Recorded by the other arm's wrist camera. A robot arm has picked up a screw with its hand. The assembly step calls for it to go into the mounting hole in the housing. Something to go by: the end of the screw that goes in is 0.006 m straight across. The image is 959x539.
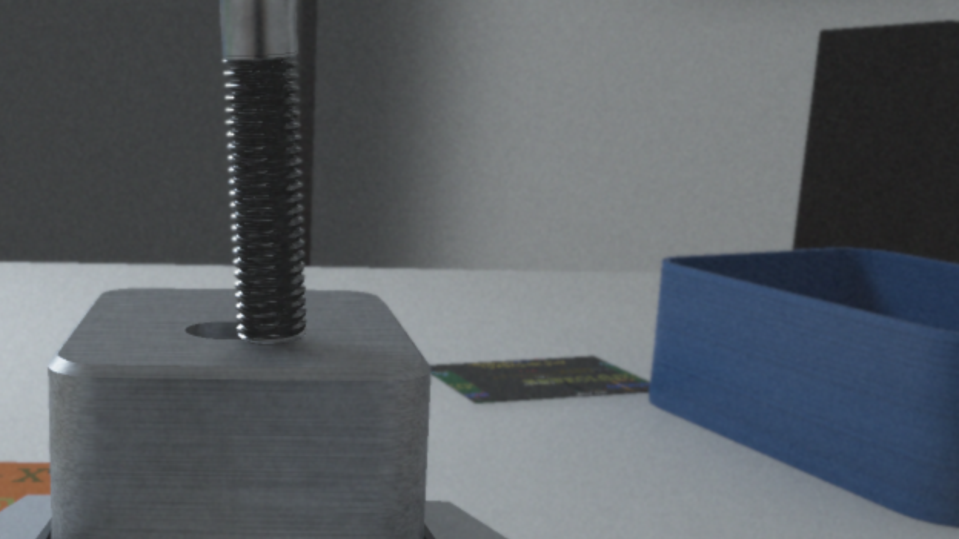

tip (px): (272, 334)
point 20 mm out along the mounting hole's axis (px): (229, 97)
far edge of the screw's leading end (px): (271, 323)
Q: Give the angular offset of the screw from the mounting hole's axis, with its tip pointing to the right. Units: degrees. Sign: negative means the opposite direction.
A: +3
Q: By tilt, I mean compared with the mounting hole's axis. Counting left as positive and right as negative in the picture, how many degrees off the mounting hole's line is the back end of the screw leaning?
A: 3°
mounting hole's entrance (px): (227, 330)
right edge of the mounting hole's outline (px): (270, 330)
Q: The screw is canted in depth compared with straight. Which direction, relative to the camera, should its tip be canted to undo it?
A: Toward the camera
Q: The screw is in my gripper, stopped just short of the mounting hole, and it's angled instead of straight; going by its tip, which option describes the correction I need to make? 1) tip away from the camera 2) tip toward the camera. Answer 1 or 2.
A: 2
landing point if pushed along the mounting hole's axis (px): (272, 339)
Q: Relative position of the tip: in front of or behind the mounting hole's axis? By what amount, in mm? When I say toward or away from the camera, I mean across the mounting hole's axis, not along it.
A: 3.6 mm in front
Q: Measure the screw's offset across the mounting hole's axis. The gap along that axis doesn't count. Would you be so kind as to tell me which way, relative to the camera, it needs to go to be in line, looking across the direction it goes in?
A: Away from the camera
